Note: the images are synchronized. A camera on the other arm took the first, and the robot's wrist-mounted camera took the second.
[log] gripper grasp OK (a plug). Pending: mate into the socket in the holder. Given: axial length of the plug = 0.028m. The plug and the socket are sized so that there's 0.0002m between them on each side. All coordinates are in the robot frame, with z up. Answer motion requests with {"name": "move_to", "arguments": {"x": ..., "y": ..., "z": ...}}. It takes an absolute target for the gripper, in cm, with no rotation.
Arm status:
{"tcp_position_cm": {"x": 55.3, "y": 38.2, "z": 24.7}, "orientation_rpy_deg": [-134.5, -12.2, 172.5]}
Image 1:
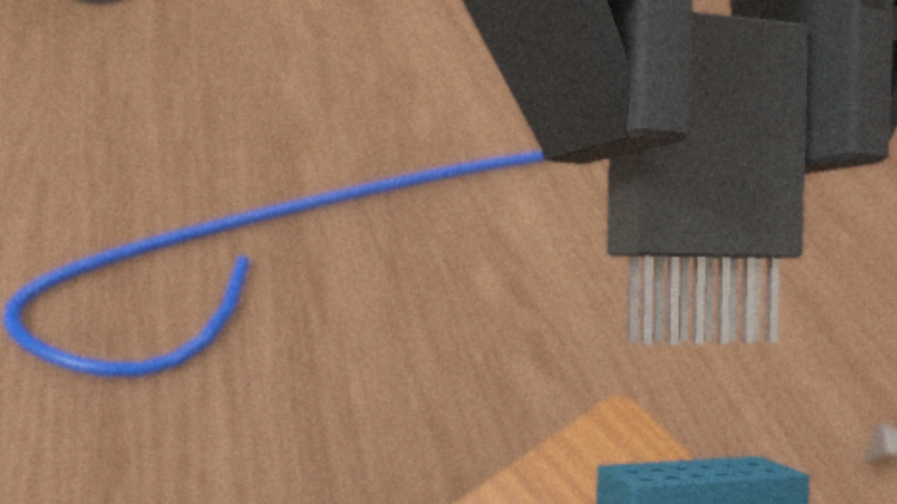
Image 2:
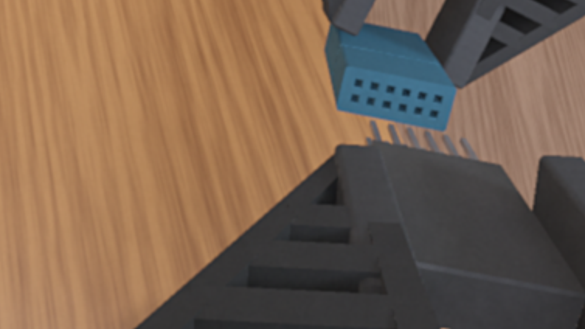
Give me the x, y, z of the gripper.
{"x": 55.3, "y": 38.2, "z": 24.7}

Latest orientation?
[-134.5, -12.2, 172.5]
